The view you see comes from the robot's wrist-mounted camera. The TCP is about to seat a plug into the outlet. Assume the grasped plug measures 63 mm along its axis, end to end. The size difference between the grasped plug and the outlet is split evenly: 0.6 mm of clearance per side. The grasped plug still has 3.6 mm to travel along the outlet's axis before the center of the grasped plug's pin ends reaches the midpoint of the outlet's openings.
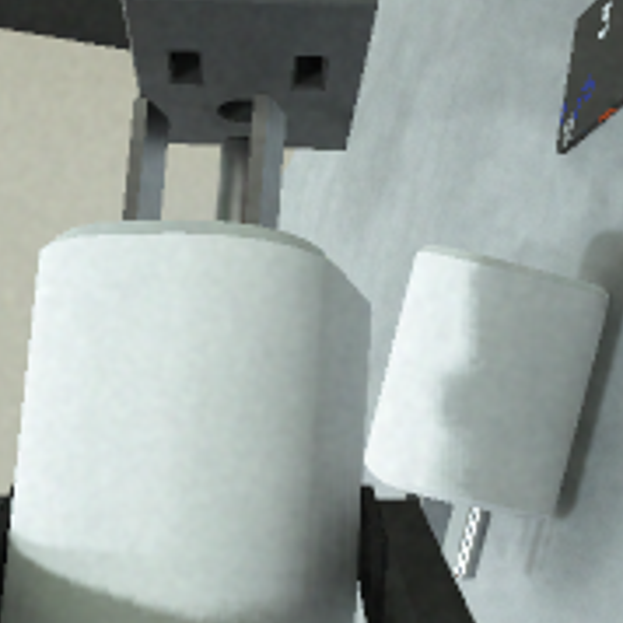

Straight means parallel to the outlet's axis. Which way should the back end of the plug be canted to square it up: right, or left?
It should be canted right.

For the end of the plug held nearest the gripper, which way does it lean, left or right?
left
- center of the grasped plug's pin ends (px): (226, 122)
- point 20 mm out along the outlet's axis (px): (240, 272)
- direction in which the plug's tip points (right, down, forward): [0.07, -0.97, 0.22]
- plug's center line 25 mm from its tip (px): (207, 354)
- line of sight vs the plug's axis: 69°
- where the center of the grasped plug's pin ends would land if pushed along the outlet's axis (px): (227, 90)
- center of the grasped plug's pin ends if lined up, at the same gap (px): (246, 122)
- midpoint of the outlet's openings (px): (247, 90)
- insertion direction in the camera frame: [0.03, -0.97, 0.23]

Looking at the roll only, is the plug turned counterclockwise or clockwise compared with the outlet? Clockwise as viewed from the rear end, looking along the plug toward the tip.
counterclockwise

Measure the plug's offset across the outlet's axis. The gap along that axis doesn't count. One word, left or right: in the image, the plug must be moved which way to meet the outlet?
right

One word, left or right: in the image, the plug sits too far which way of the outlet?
left
